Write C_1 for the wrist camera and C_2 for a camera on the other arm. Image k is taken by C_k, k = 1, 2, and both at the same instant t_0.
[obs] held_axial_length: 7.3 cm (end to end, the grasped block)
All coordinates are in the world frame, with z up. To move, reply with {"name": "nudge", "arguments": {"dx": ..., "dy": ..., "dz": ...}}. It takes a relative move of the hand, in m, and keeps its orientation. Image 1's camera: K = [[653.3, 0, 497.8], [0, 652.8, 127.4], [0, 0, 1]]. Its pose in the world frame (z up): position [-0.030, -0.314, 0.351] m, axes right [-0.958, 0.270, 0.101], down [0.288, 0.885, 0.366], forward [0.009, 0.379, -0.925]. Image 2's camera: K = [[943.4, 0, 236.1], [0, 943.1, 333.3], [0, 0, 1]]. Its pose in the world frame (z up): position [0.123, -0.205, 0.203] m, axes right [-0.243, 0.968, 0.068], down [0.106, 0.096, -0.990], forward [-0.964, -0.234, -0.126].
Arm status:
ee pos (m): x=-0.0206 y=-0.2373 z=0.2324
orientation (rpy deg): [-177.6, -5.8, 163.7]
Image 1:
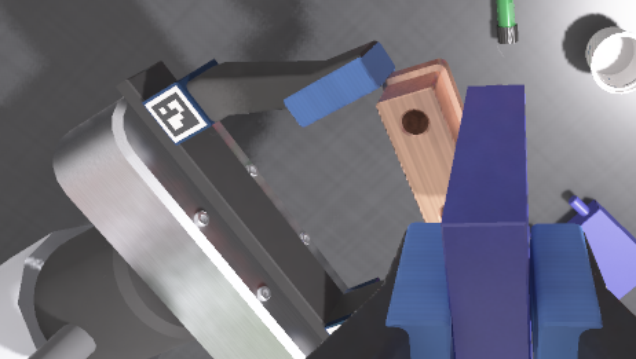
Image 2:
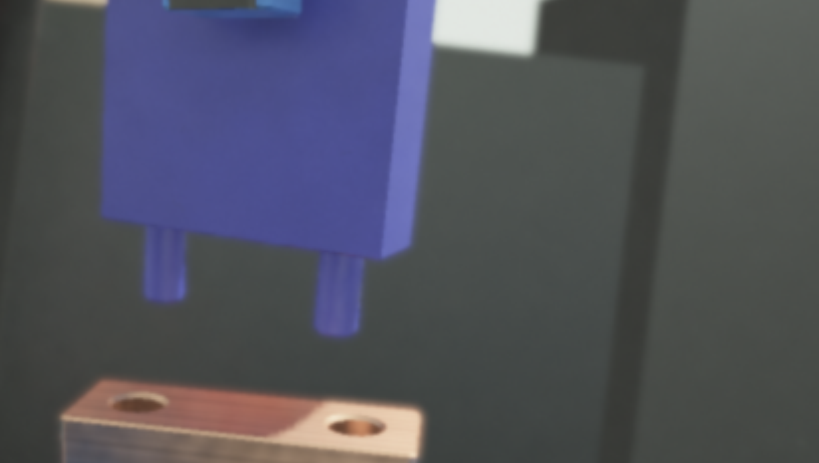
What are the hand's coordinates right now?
x=-0.0206 y=-0.2373 z=0.2324
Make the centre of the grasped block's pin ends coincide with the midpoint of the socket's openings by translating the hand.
{"name": "nudge", "arguments": {"dx": 0.0212, "dy": 0.0058, "dz": -0.0120}}
